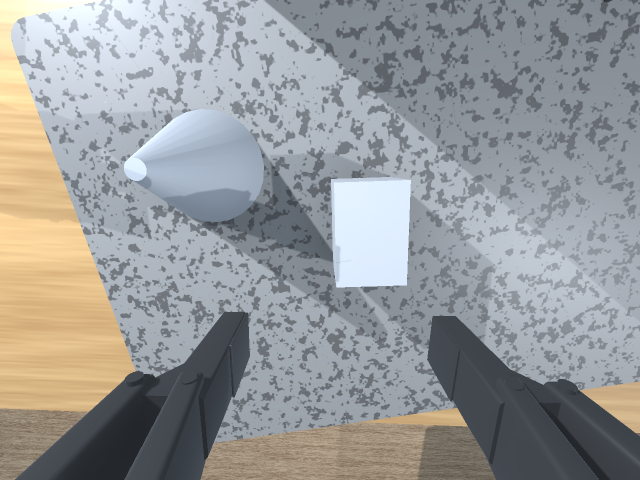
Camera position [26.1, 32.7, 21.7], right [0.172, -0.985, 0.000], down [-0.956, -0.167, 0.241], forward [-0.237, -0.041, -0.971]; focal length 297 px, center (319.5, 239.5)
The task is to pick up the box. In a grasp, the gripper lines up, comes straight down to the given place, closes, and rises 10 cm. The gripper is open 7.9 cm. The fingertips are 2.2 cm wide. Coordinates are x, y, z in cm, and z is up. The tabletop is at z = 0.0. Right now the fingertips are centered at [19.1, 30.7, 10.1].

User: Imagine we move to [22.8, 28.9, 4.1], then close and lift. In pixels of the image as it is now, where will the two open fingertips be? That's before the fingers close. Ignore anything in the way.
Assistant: [308, 230] and [438, 233]

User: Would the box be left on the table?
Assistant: No
